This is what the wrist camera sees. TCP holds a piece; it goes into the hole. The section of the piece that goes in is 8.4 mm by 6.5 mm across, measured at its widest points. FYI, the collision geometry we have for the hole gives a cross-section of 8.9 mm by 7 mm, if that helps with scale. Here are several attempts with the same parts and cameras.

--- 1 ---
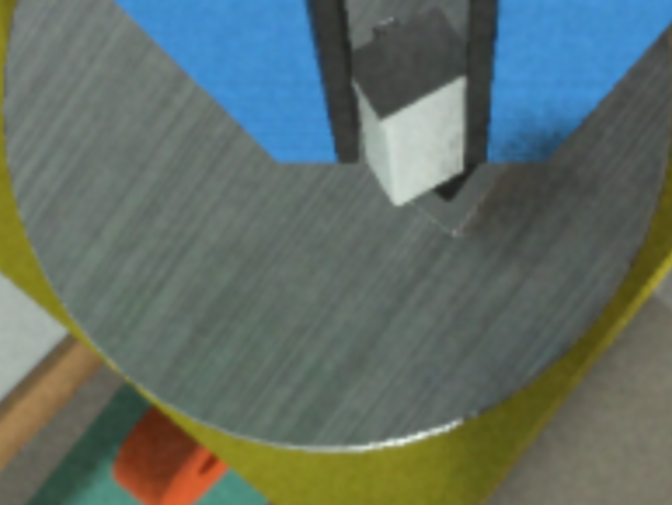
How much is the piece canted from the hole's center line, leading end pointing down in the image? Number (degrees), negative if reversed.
17
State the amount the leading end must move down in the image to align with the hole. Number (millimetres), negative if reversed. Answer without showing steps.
-2
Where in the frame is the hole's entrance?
(449,154)
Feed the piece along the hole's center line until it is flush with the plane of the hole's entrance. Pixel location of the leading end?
(441,173)

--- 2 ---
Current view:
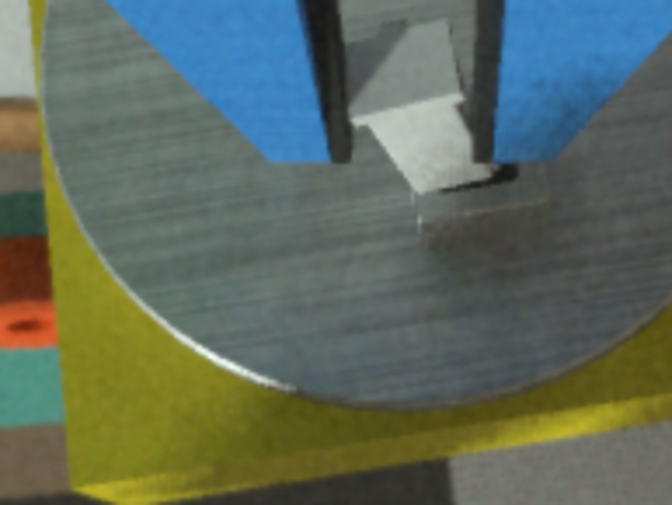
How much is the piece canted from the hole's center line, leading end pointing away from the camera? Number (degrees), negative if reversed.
1
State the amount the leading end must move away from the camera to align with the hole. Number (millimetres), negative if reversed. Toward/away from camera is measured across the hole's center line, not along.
0
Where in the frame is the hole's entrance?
(473,156)
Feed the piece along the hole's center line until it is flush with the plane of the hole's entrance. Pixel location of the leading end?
(450,160)

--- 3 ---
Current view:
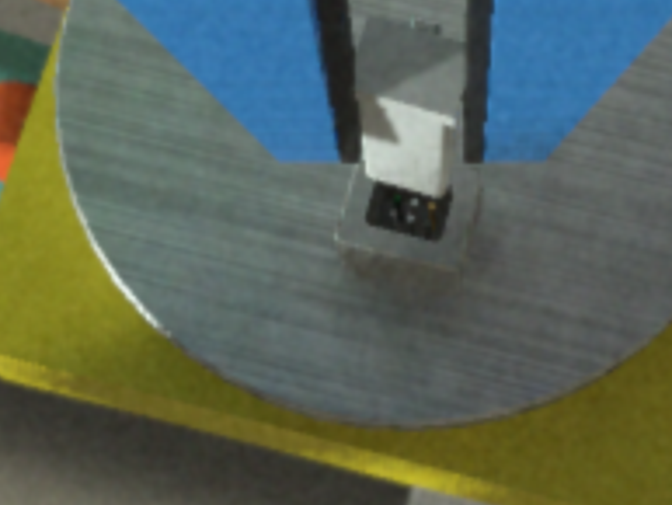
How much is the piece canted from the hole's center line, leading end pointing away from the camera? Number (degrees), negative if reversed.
2
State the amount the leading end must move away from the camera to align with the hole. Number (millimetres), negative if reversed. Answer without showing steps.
-2
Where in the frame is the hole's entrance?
(409,204)
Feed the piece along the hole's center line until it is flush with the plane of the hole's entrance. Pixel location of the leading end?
(414,190)

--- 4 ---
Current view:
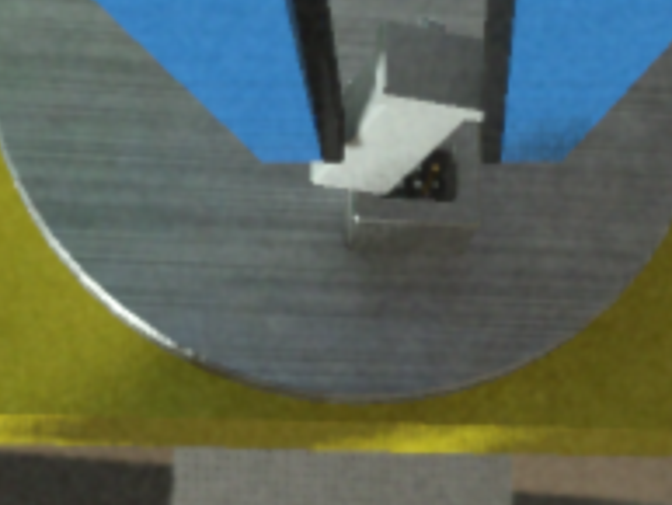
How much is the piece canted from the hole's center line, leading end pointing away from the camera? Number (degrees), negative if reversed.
-4
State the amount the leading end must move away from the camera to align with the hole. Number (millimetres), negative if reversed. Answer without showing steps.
4
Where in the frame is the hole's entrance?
(417,170)
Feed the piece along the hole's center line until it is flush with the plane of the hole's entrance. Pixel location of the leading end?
(344,184)

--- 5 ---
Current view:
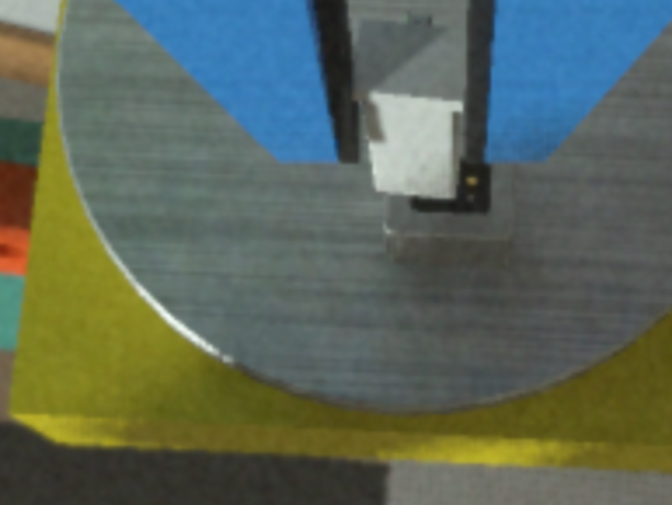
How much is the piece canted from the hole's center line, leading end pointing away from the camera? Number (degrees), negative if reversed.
-2
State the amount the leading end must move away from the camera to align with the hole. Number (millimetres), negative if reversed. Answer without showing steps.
1
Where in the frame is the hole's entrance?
(451,183)
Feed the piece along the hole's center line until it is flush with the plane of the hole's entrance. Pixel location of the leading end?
(420,194)

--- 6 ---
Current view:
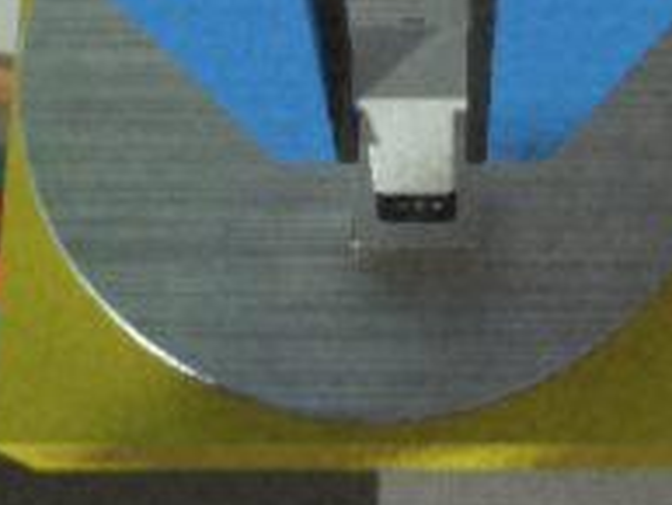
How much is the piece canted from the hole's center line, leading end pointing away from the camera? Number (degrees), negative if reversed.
0
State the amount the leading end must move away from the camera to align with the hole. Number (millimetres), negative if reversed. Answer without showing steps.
0
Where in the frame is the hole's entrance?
(416,192)
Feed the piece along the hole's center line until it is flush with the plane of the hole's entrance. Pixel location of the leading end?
(416,192)

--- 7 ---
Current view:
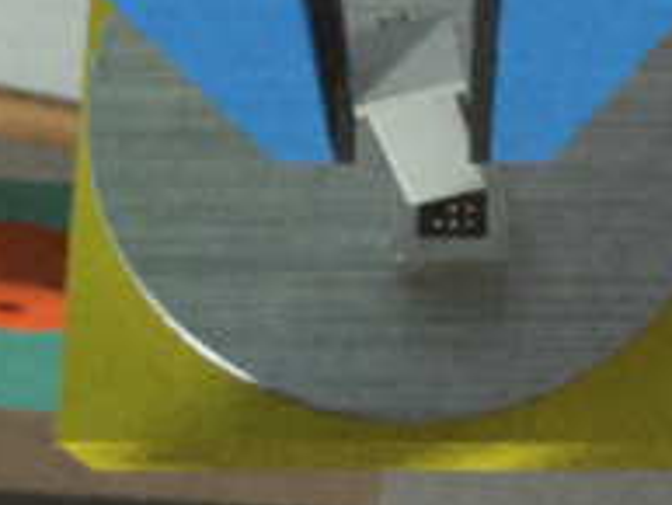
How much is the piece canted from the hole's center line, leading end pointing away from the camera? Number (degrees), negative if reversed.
-1
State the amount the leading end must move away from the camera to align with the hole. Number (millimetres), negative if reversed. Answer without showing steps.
5
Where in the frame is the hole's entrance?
(451,211)
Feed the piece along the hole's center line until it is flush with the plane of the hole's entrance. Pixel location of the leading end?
(443,246)
